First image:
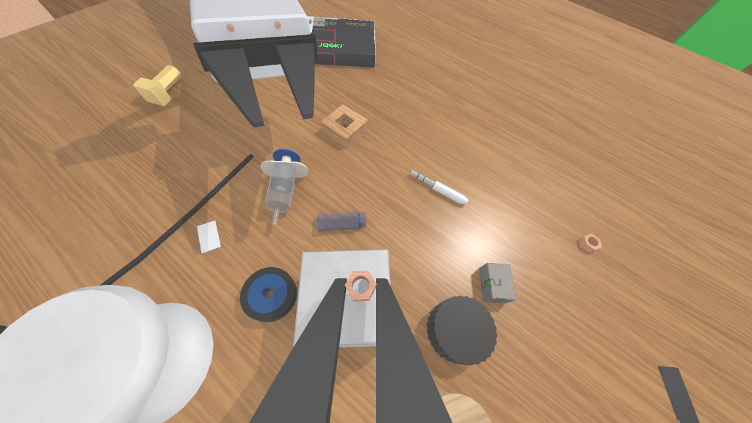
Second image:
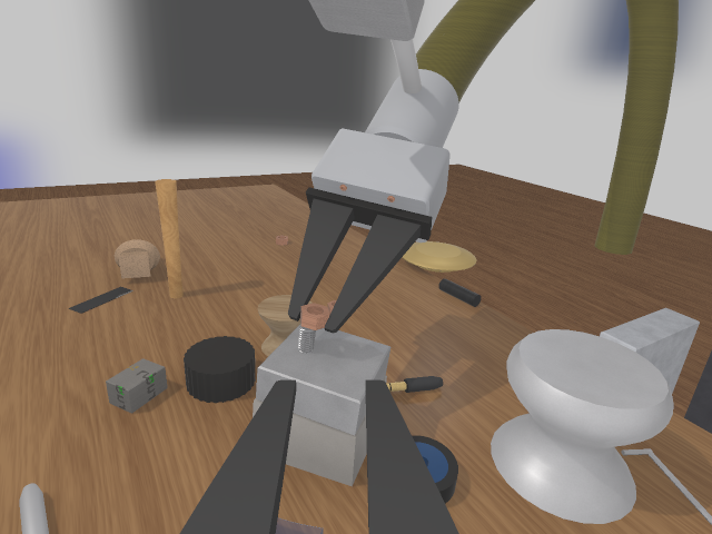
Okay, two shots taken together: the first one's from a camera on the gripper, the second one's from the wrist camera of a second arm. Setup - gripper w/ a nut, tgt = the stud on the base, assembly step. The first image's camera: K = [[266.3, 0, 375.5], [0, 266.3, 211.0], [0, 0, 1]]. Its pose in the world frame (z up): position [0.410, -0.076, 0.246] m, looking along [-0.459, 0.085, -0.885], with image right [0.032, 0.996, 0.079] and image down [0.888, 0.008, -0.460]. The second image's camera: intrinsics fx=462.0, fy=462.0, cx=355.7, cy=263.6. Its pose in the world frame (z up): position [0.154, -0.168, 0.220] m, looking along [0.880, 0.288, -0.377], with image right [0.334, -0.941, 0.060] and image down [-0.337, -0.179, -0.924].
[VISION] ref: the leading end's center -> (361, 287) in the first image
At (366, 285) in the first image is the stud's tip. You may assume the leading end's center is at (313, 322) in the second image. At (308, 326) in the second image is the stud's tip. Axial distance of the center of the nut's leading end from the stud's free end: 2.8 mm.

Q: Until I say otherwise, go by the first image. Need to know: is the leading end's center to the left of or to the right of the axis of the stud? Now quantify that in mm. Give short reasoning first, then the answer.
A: Leading end at (361, 287), stud at (366, 285)
Gap along the axis ≈ 2.8 mm
Pushed straight on, it lands at (361, 288)
Its miss has a component of 4.5 px left
Scale that way ≈ 1.62 px/mm
Offset = 4.5 / 1.62 = 2.8 mm
Answer: 2.8 mm left

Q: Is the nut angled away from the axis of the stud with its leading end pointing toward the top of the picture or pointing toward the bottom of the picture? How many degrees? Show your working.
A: Leading end at (361, 287)
10 mm back along its center line: (360, 284)
If it were straight, that would be at (360, 283)
The difference has a component of 0.3 px toward the bottom of the picture
At about 1.77 px/mm, that's 0.3 / 1.77 = 0.2 mm
Its back end leans asin(0.2 / 10) = 1° that way, so its leading end points toward the top of the picture
Answer: 1° up

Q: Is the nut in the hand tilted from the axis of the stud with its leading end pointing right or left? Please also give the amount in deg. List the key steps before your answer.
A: Leading end at (361, 287)
10 mm back along its center line: (360, 284)
If it were straight, that would be at (360, 283)
The difference has a component of 0.1 px right
At about 1.75 px/mm, that's 0.1 / 1.75 = 0.1 mm
Its back end leans asin(0.1 / 10) = 1° that way, so its leading end points left
Answer: 1° left

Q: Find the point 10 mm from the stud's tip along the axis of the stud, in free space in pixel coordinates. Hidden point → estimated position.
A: (365, 282)

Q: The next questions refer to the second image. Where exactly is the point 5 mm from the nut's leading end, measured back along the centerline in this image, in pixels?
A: (314, 315)

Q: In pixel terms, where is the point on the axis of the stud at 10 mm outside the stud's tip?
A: (309, 312)

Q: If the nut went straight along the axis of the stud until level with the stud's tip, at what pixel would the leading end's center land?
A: (313, 326)

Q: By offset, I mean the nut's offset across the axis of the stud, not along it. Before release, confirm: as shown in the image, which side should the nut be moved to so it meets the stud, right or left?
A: Left

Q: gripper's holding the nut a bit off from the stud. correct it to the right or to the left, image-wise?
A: to the left

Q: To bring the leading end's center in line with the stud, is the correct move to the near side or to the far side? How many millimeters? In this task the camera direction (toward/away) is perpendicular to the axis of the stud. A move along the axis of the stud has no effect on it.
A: 0.4 mm to the near side

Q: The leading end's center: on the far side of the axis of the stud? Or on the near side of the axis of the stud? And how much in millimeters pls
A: 0.4 mm to the far side
